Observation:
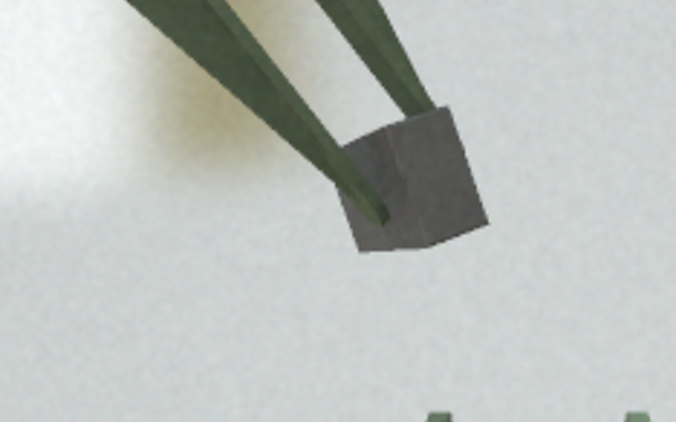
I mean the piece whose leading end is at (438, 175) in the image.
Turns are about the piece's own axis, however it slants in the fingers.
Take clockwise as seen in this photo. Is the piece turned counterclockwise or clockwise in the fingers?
clockwise
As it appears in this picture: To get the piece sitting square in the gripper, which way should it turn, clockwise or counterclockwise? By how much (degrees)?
counterclockwise, 19.8 degrees
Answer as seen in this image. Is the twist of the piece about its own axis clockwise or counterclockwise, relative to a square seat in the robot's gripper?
clockwise
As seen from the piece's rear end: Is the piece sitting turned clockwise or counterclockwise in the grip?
counterclockwise
